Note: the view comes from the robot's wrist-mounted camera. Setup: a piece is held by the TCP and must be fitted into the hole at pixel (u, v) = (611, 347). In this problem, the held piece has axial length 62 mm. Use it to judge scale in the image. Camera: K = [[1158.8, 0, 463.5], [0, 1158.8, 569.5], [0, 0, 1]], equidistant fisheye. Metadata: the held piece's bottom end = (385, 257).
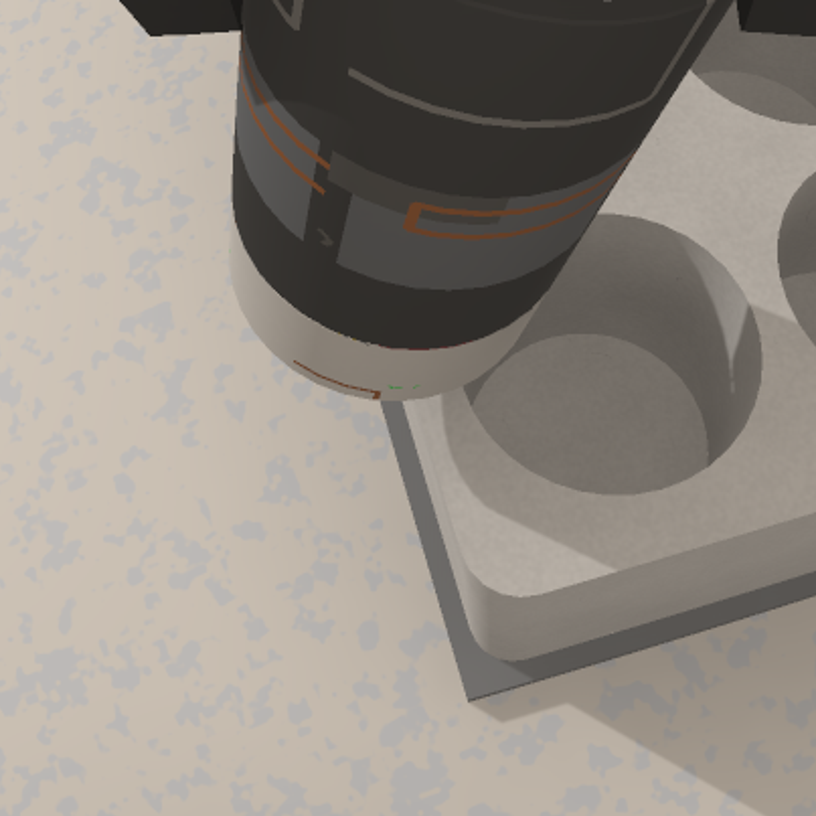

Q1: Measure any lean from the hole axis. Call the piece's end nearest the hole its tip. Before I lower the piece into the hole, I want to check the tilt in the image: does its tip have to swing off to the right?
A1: Yes

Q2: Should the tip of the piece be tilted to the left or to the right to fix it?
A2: The tip should be tilted to the right.

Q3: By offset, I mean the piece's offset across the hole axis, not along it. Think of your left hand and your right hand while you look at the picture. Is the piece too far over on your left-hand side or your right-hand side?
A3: It's too far over on the left-hand side.

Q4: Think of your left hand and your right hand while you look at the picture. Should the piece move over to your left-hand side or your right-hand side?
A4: It should move over to the right-hand side.

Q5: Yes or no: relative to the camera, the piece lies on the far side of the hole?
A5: Yes

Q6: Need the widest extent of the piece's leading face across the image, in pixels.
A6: 309

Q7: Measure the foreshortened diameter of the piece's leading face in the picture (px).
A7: 270

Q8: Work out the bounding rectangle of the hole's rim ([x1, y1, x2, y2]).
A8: [458, 214, 762, 494]

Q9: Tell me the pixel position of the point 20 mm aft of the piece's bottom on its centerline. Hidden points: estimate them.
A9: (416, 157)

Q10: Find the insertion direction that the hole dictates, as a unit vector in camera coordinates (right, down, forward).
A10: [0.02, 0.21, 0.98]

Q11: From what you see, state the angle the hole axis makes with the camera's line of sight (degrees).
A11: 24

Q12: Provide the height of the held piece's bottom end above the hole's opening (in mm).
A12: 10.0

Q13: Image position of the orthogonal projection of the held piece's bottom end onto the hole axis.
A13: (620, 309)

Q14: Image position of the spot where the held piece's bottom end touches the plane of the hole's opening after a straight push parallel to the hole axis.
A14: (392, 297)
